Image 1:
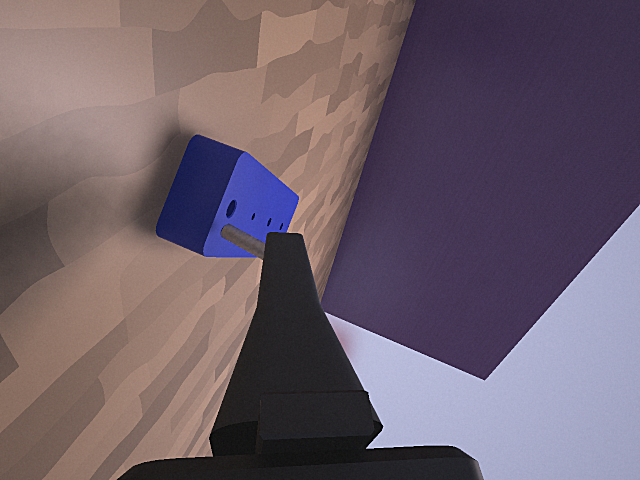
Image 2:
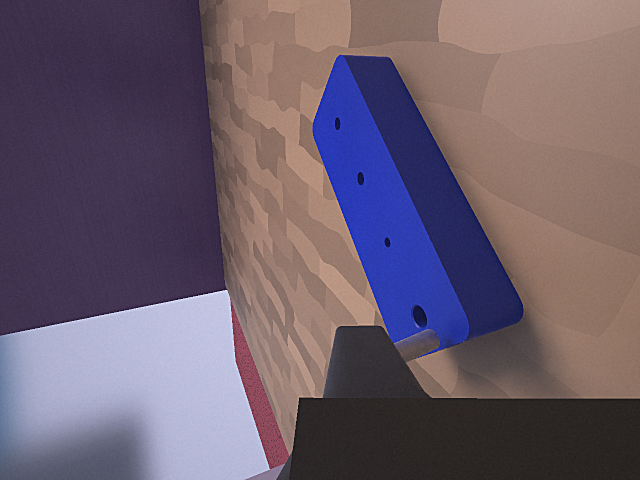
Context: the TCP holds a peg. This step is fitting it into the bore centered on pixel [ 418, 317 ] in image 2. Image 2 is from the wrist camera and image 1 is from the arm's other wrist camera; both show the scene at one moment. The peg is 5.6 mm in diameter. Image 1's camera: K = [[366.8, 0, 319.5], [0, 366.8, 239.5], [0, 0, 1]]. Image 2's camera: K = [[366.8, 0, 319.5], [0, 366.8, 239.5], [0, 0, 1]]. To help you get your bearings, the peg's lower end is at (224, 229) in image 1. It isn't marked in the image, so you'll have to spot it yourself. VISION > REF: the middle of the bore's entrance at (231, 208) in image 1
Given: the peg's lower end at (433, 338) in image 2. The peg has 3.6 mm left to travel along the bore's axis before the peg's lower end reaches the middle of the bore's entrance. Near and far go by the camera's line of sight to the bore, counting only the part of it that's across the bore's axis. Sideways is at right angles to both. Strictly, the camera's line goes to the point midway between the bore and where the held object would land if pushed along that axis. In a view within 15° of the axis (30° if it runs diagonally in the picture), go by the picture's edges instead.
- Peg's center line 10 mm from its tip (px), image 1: (247, 242)
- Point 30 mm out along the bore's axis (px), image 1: (303, 237)
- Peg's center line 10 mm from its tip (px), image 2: (407, 349)
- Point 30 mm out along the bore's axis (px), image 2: (331, 342)
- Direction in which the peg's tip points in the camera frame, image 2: [0.85, -0.18, 0.49]
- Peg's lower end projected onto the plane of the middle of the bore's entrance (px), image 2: (443, 334)
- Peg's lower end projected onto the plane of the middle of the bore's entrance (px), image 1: (215, 226)
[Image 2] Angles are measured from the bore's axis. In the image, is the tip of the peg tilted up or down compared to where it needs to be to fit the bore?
up
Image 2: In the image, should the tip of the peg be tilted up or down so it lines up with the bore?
down
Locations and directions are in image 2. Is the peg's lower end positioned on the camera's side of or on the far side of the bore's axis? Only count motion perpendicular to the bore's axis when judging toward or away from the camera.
Camera's side
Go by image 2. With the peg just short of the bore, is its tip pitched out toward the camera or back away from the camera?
Back away from the camera
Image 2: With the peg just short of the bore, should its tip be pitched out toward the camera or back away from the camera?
Out toward the camera
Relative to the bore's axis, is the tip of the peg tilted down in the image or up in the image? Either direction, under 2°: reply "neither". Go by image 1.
Up
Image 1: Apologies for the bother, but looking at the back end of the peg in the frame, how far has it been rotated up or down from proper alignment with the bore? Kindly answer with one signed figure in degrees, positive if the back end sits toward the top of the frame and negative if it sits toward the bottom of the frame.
-6°
